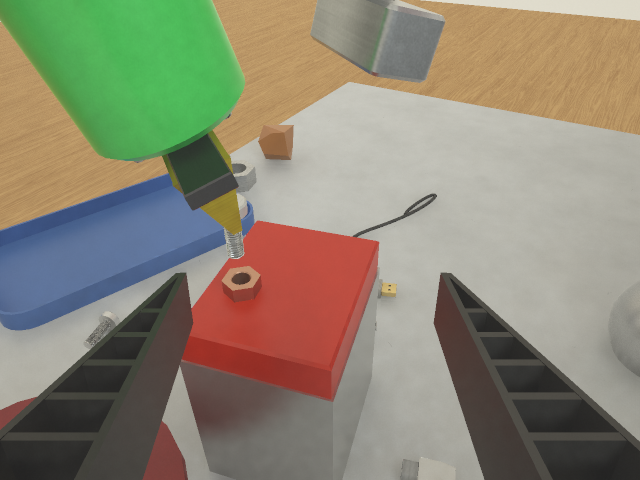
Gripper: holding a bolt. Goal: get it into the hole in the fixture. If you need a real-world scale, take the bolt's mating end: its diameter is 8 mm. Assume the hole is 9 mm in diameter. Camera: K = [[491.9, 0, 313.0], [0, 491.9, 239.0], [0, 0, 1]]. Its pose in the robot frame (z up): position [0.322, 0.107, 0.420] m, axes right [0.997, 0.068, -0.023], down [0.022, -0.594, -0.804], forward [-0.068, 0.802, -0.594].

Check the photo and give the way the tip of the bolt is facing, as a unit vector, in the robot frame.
[-0.02, 0.03, -1.00]
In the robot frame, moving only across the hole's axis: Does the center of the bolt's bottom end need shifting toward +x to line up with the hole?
Yes
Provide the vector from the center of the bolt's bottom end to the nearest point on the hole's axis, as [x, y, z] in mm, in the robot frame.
[1.1, -1.0, 0.0]
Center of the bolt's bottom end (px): [236, 254]
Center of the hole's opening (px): [241, 277]
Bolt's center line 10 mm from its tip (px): [233, 237]
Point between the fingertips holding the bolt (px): [230, 218]
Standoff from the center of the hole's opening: 13.7 mm
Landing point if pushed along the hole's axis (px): [239, 276]
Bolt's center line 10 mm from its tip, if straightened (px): [233, 236]
